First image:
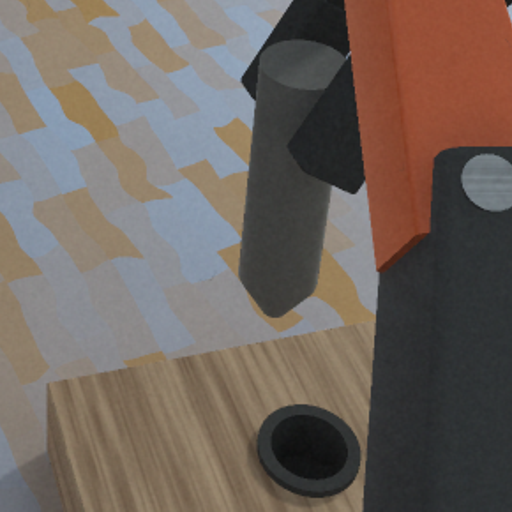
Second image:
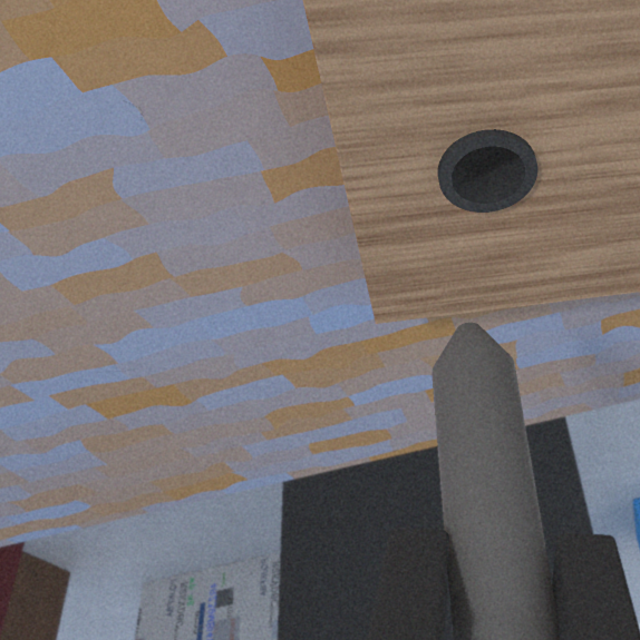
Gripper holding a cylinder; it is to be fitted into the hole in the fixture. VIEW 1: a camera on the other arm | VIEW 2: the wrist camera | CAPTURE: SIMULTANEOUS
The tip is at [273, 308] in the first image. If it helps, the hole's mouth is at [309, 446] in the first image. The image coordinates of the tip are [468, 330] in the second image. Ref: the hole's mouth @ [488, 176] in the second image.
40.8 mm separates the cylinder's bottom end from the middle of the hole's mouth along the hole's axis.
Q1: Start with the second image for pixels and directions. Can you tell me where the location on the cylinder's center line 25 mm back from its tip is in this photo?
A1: [480, 426]
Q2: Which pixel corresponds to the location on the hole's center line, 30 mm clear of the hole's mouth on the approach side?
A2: [507, 262]
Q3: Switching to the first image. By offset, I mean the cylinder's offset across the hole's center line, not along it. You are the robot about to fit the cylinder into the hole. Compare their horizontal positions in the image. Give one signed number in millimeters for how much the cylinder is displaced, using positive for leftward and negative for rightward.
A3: +13.6 mm
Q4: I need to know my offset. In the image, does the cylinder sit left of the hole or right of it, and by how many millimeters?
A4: Left of it, 13.6 mm
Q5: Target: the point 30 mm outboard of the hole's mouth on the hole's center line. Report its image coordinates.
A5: [323, 366]
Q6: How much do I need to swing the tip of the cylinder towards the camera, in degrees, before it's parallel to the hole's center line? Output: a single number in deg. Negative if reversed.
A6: -1
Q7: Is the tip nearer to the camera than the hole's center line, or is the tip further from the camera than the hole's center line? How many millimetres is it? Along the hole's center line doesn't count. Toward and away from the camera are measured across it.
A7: 4.5 mm further
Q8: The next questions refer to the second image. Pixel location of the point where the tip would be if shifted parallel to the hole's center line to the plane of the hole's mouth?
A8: [449, 207]
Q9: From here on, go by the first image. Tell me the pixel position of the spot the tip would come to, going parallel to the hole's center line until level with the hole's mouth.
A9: [257, 419]
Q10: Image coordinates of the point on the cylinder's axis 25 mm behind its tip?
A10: [283, 230]
